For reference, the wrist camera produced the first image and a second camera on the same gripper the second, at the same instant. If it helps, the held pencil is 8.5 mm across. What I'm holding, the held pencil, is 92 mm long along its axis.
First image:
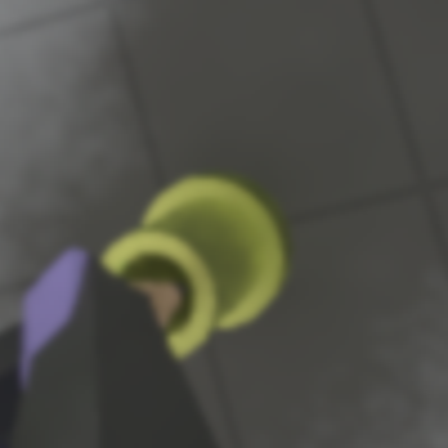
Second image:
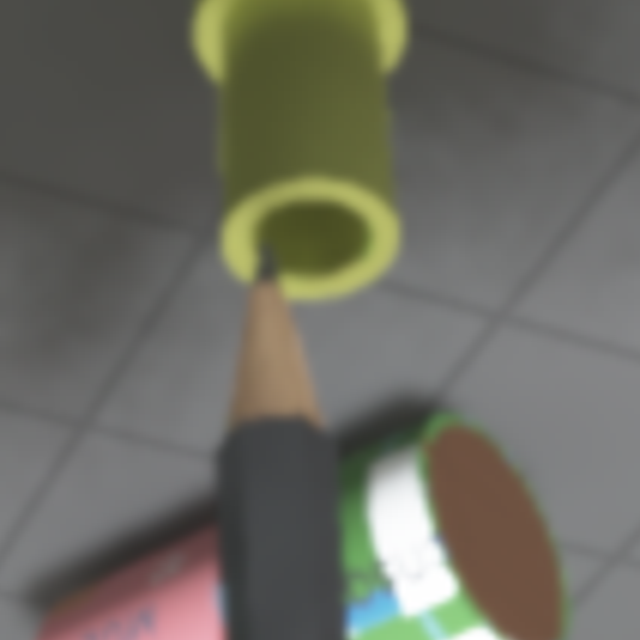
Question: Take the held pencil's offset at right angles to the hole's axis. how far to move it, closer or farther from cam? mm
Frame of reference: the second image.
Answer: farther, 1.3 mm
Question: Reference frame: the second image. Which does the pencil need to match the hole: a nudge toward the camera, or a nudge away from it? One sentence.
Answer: It needs a nudge away from the camera.
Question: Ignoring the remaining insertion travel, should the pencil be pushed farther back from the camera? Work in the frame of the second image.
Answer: Yes.
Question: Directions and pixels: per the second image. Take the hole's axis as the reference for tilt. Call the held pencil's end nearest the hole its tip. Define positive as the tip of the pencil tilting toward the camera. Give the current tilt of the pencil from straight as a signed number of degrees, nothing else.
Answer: 3.5
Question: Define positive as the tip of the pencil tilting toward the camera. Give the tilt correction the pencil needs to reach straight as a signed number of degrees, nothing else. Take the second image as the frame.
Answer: -3.5
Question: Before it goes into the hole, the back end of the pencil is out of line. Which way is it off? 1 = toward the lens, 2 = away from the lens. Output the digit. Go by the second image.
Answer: 2
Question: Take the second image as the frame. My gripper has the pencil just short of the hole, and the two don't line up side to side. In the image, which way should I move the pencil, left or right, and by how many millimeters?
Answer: Right, 3.5 mm
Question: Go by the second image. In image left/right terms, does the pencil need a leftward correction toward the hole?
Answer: No
